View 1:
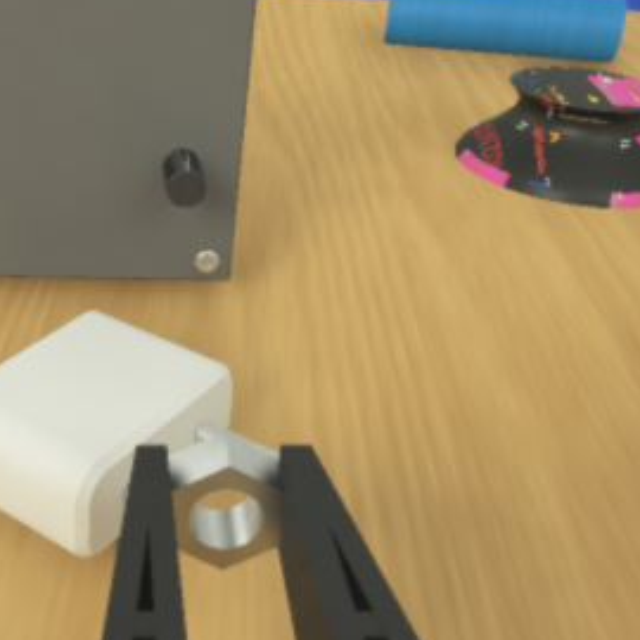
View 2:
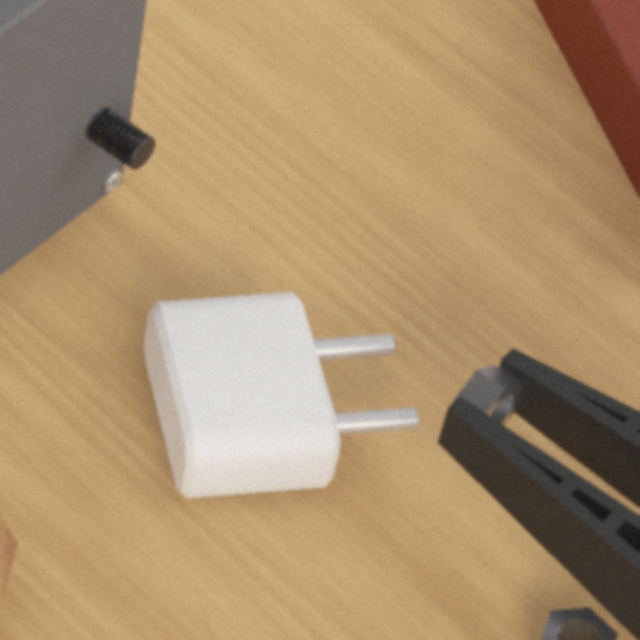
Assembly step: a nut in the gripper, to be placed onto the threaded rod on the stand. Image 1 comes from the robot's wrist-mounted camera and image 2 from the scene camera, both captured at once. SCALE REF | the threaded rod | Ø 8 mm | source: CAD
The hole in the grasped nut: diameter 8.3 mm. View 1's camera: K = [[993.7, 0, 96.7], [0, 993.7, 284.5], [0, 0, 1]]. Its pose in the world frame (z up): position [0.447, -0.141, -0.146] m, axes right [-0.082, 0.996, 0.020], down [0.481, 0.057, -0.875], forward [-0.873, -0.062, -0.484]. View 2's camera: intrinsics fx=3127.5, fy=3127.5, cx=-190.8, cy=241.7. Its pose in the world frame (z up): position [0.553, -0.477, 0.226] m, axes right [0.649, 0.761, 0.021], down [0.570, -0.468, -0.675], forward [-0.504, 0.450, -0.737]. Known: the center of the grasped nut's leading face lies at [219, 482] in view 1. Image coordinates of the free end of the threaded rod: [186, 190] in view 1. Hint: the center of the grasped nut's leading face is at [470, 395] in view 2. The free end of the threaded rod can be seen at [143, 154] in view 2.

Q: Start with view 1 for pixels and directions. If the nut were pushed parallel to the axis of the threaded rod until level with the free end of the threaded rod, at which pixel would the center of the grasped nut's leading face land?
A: [174, 196]

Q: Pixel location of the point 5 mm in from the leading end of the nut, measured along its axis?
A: [223, 509]

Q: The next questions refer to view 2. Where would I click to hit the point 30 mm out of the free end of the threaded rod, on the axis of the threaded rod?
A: [259, 233]

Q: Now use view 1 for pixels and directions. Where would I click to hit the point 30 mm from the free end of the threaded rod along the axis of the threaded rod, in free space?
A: [200, 263]

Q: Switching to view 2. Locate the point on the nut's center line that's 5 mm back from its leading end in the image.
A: [491, 409]

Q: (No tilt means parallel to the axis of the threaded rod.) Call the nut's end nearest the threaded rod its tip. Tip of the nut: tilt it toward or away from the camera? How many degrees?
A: Toward, 3°

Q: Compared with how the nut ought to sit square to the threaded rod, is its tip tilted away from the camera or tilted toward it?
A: Away from the camera

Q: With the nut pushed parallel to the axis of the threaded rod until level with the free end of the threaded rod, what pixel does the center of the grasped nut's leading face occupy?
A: [135, 164]

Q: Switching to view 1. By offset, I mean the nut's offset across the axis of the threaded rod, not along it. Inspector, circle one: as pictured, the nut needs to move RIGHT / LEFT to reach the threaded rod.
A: Right

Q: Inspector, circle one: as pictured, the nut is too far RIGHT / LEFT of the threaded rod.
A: Left
